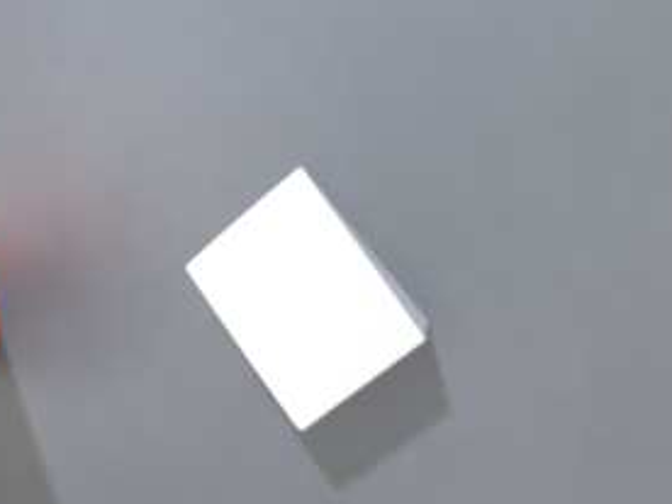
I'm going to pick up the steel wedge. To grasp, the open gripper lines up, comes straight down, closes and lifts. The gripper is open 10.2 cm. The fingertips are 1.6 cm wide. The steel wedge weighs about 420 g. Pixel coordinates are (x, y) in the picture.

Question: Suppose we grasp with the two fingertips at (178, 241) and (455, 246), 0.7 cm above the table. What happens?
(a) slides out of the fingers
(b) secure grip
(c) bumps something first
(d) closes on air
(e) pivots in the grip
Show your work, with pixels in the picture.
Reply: Way in: clear.
The fingers overlap it by 0.7 cm from their tips.
They meet a corner or a slope.
That's too steep for friction to hold.
Answer: a
